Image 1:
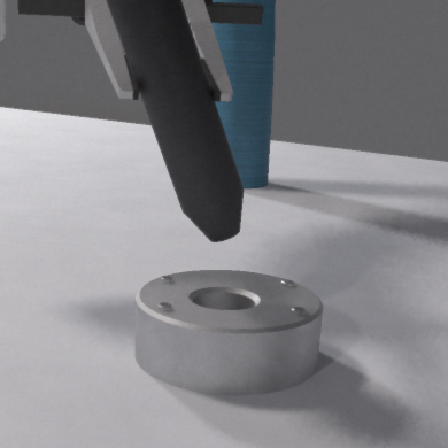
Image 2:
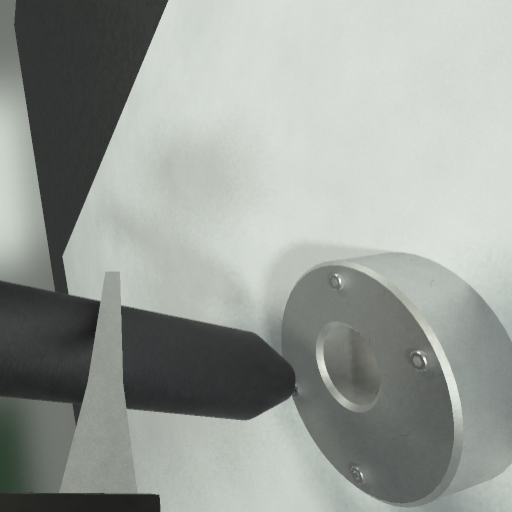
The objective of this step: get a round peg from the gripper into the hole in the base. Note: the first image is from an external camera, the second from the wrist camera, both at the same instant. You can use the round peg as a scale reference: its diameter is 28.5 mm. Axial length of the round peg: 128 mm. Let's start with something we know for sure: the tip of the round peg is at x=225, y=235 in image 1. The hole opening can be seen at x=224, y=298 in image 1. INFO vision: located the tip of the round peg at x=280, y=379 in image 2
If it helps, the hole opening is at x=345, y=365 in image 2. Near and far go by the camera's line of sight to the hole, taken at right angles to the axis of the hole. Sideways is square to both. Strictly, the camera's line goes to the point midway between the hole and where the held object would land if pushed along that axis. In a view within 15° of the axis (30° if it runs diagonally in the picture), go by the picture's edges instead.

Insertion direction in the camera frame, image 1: [-0.04, 0.95, 0.30]
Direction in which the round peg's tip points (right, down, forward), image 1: [0.32, 0.88, 0.34]
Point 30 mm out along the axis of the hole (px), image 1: x=227, y=234
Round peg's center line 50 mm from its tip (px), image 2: x=161, y=361
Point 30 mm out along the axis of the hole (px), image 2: x=277, y=381
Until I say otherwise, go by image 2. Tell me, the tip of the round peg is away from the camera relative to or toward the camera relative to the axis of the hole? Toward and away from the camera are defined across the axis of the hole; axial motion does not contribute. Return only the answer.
Toward
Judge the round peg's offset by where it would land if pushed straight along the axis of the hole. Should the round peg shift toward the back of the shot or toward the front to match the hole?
Toward the back
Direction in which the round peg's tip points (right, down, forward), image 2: [0.86, 0.26, 0.45]
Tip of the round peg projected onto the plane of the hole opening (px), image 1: x=221, y=297
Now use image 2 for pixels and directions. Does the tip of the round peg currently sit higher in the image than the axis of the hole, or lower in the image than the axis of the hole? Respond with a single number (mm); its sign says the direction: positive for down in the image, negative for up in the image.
-0.4
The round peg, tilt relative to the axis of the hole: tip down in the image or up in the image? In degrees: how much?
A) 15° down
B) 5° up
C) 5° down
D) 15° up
A
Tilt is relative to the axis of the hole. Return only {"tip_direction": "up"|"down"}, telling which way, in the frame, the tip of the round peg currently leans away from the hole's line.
{"tip_direction": "down"}
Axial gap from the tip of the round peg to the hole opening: 29.3 mm
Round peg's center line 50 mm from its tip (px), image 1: x=188, y=128
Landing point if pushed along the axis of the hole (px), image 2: x=347, y=364
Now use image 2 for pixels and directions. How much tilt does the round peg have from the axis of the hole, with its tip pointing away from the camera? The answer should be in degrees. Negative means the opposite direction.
16
